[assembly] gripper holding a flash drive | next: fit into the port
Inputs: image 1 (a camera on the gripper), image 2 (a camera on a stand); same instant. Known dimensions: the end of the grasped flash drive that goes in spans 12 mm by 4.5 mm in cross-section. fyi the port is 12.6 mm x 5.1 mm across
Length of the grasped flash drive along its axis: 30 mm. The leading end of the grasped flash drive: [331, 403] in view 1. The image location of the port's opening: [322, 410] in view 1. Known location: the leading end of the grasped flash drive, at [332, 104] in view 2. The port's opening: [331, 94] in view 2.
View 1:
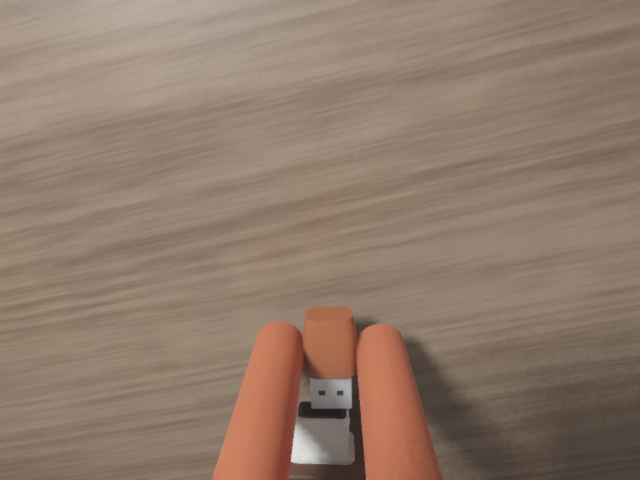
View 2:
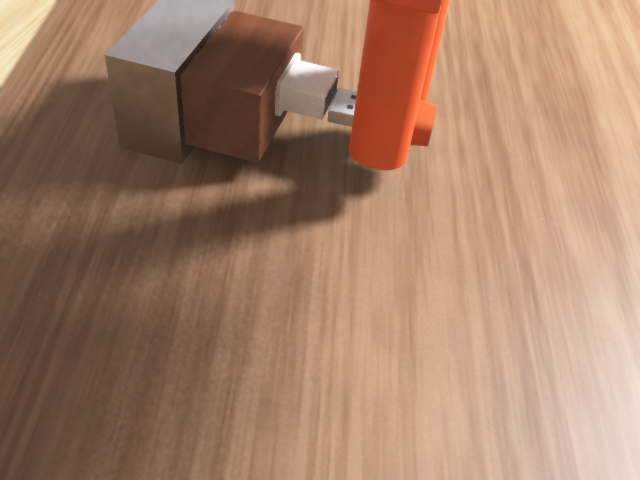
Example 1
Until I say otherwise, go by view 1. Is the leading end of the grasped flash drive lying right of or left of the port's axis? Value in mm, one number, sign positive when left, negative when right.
-3
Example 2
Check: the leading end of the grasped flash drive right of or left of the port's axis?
Right
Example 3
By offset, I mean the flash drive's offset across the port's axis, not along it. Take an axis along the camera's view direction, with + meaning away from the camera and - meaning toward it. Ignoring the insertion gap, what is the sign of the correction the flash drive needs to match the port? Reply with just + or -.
-
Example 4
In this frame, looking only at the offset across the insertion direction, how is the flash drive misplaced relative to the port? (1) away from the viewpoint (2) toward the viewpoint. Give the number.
1
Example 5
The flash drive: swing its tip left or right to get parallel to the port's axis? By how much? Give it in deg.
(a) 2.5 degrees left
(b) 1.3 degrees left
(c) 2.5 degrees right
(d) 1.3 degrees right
a
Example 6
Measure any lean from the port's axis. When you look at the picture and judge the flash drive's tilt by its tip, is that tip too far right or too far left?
The tip is too far right.
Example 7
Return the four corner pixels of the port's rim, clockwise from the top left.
[301, 403], [343, 404], [343, 416], [300, 415]
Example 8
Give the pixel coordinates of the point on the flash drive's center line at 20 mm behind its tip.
[329, 345]
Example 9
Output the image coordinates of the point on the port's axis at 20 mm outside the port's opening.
[323, 352]
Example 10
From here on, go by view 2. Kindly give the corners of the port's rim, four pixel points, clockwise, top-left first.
[337, 76], [336, 90], [324, 113], [325, 99]
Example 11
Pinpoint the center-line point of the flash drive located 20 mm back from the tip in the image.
[398, 118]
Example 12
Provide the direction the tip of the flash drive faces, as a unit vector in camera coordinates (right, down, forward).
[-0.97, -0.23, 0.11]
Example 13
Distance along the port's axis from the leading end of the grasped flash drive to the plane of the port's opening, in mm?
1 mm
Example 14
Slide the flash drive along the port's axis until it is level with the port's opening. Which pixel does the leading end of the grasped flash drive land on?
[328, 103]
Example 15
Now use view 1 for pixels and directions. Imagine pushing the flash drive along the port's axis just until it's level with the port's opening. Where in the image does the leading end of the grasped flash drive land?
[331, 407]
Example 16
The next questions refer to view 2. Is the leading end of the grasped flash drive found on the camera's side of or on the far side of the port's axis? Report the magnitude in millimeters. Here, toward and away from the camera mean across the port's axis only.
1 mm to the camera's side
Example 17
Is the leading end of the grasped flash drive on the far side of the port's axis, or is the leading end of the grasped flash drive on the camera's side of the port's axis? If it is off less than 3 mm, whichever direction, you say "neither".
neither
